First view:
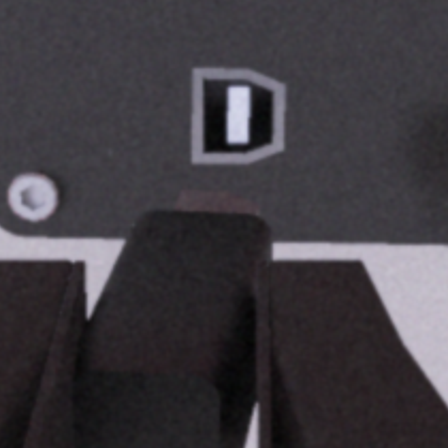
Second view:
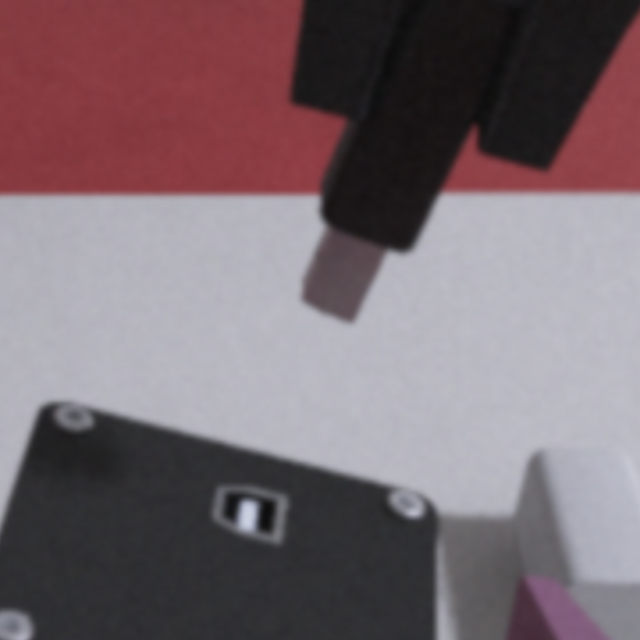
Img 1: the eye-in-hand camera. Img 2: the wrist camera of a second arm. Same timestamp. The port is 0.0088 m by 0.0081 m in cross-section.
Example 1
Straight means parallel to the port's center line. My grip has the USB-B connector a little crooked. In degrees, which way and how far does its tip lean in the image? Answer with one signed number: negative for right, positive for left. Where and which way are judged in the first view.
-6°

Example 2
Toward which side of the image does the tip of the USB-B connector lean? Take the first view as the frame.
Right

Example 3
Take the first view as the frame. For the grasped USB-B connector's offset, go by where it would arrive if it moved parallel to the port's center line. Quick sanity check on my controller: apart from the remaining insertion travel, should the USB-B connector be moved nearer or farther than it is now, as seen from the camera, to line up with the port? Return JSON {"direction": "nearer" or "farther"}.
{"direction": "nearer"}

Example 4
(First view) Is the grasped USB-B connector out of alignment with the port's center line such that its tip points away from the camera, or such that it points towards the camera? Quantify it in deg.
towards, 3 degrees

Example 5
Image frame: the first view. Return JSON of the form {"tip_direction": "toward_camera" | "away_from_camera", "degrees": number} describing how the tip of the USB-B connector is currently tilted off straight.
{"tip_direction": "toward_camera", "degrees": 3}
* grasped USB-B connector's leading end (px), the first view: (221, 229)
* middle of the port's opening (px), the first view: (238, 116)
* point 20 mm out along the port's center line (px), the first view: (236, 170)
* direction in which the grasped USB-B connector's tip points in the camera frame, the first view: [0.11, -0.41, 0.91]
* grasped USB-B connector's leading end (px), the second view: (326, 300)
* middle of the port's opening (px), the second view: (249, 511)
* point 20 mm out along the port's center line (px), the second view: (285, 398)
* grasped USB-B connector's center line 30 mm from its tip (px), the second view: (428, 78)
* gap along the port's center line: 35.1 mm
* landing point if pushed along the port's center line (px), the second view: (258, 509)
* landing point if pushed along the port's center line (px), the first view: (226, 125)
